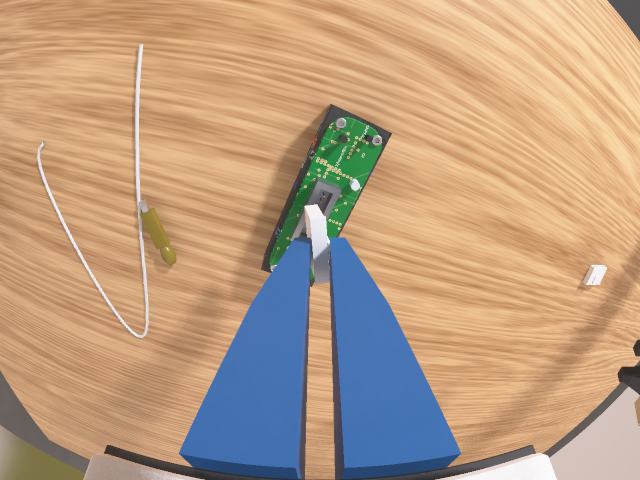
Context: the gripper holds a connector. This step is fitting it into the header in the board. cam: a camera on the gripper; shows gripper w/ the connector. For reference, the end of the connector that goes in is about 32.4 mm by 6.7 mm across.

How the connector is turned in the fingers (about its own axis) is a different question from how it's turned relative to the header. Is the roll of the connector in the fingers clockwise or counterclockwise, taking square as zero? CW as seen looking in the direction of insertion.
counterclockwise

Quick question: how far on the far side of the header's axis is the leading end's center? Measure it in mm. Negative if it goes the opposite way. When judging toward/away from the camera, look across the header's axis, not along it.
3

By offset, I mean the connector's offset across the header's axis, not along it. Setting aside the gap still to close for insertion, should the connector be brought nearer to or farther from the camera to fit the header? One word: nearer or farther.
nearer

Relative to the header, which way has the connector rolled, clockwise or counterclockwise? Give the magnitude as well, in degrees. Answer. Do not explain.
28° counterclockwise
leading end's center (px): (312, 233)
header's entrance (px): (315, 216)
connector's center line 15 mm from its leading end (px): (317, 245)
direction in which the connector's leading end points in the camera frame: [-0.17, -0.39, 0.90]
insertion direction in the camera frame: [-0.05, -0.46, 0.89]
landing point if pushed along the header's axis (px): (312, 221)
